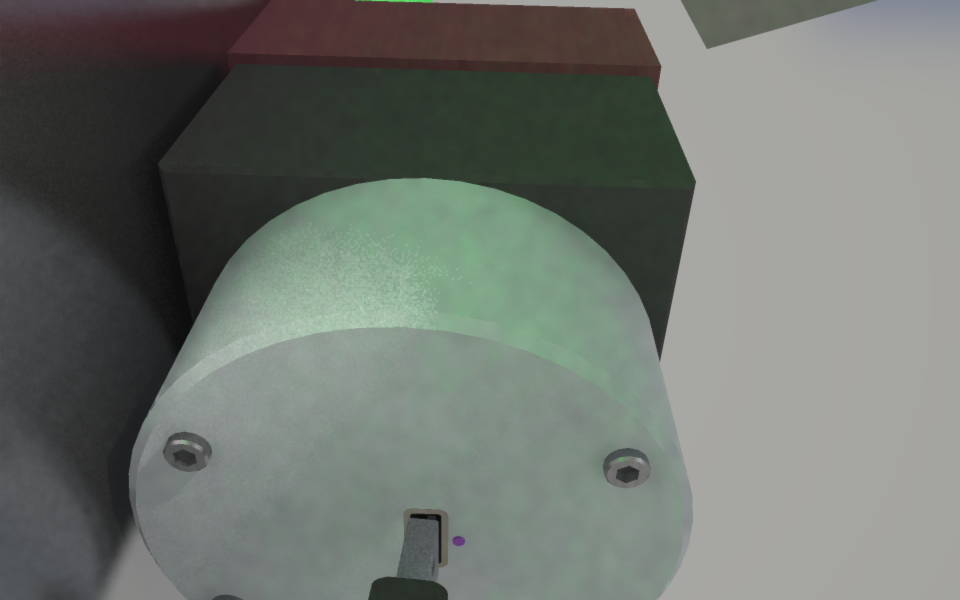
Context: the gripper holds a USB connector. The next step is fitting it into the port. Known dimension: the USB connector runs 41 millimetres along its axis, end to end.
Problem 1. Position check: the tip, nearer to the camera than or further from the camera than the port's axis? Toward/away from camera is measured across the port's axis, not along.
Nearer

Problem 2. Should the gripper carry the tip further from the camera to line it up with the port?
Yes

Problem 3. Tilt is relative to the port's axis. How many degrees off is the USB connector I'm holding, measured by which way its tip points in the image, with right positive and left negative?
4°

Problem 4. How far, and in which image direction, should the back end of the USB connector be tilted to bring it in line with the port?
4° to the right

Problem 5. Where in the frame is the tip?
(424, 544)

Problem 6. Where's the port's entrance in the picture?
(426, 538)

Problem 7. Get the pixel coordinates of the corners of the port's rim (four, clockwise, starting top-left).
(410, 512), (441, 514), (441, 563), (411, 562)

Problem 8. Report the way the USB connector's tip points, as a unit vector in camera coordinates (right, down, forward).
[0.10, -0.56, 0.82]

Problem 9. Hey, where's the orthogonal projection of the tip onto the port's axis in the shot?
(422, 577)

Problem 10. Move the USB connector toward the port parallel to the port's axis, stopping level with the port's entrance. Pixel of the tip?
(427, 506)
